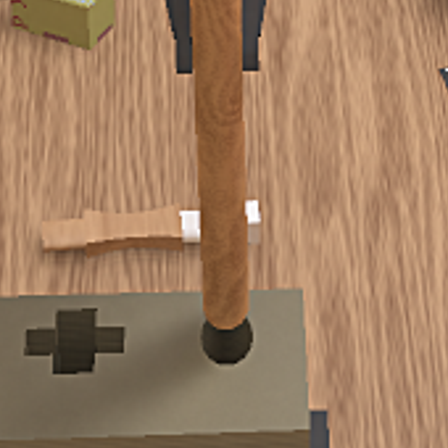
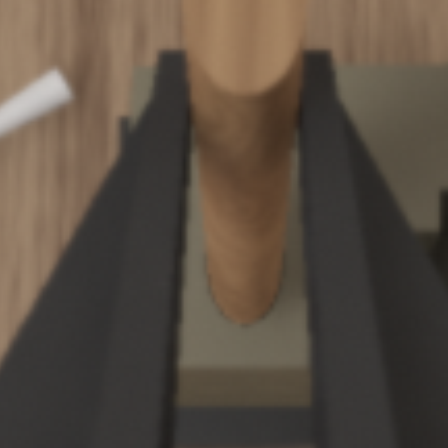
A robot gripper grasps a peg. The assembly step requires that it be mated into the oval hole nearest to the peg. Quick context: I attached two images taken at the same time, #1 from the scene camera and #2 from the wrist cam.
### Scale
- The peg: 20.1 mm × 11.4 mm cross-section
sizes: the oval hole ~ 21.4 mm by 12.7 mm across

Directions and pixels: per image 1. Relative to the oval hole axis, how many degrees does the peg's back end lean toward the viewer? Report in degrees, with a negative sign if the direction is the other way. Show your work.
If it were straight, the peg would be seen about 49° from end-on
It's seen about 50° from end-on
Its back end leans 50 - 49 = 1° away from the viewer, so its tip points toward the viewer
=> -1
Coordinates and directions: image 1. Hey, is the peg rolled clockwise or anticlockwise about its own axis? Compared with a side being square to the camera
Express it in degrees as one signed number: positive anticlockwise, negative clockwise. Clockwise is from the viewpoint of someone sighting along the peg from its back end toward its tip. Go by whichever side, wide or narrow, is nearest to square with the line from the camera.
-1
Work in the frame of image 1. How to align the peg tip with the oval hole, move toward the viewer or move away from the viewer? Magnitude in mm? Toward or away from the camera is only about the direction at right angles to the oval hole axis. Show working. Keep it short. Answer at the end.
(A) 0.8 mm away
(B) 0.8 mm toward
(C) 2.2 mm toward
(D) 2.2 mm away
Image 1: tip at (226, 302), oval hole at (226, 336)
Image 2: tip at (244, 261), oval hole at (244, 261)
Let g be the gap along the axis, d the offset away from image 1's camera, and s the offset to the right in image 1
s ≈ -0.1 mm
In image 1 it looks 8.3 mm out along the axis: 0.75 g + 0.66 d = 8.3
In image 2 it looks -0.1 mm out along the axis: 0.23 g - 0.97 d + 0.09 s = -0.1
Solving: g = 9.1 mm, d = 2.2 mm
=> C
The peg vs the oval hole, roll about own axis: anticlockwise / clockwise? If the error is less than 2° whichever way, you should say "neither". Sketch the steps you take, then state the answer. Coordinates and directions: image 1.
Across its tip, its midline runs from (202, 303) to (249, 301)
Matched to the oval hole, that would run from (202, 303) to (249, 301)
So it's rolled about 0°
=> neither
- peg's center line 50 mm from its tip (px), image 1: (220, 140)
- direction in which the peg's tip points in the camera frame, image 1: [-0.07, 0.82, 0.56]
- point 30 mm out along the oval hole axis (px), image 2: (240, 213)
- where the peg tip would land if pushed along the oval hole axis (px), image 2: (245, 274)
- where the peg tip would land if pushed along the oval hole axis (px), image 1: (226, 330)
